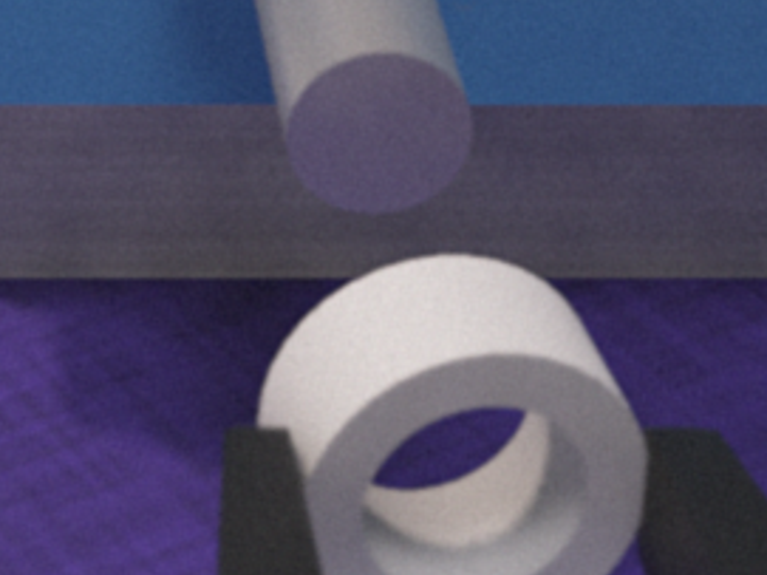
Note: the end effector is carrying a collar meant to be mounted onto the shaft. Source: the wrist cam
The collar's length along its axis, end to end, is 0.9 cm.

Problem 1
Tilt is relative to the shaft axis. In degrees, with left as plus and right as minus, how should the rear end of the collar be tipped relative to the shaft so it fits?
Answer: +8°
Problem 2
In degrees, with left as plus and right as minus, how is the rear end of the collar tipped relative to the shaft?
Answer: -8°
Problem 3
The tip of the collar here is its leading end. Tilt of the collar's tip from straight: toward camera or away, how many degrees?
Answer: Toward, 3°
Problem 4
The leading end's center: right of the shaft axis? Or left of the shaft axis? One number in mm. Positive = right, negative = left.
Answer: -1.2
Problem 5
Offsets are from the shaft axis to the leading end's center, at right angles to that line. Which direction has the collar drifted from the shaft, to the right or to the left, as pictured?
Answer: It has drifted to the left.
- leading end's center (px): (425, 399)
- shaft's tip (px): (379, 133)
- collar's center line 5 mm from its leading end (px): (452, 455)
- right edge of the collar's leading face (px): (588, 346)
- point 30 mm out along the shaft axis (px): (454, 421)
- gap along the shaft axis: 27.9 mm
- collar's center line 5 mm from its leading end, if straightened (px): (439, 454)
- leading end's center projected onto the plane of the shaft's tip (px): (359, 134)
